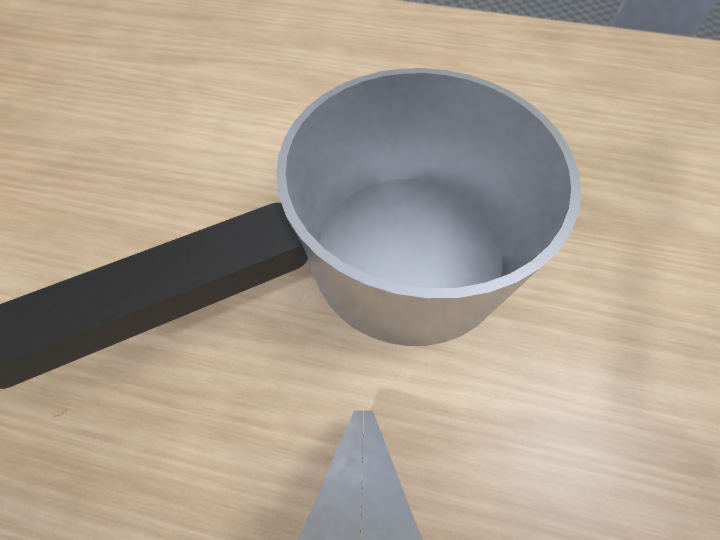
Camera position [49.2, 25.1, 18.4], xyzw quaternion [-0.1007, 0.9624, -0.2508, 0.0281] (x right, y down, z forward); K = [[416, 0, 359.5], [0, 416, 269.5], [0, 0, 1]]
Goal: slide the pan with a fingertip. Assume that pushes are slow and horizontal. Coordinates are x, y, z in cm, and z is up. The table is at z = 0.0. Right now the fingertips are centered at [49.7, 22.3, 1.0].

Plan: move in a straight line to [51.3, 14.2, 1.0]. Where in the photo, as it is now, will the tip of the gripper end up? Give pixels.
[365, 245]

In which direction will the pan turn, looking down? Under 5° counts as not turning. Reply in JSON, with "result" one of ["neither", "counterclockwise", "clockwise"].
{"result": "clockwise"}
